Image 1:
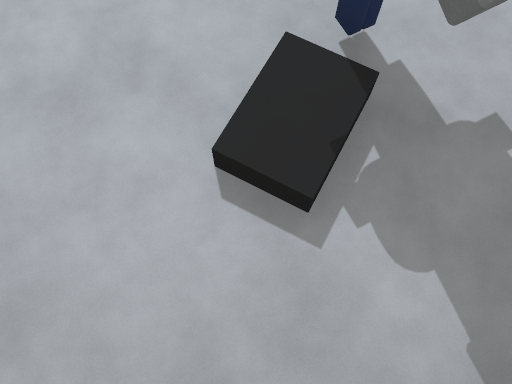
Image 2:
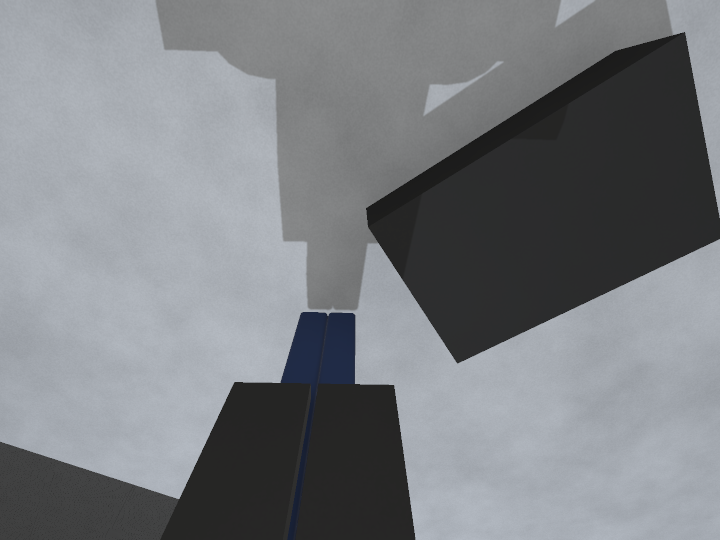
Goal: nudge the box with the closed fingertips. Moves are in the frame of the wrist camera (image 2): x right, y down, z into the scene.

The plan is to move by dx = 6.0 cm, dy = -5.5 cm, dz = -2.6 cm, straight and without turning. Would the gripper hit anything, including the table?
Yes.

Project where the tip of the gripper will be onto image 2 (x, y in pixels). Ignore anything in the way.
(492, 187)

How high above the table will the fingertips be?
1.5 cm
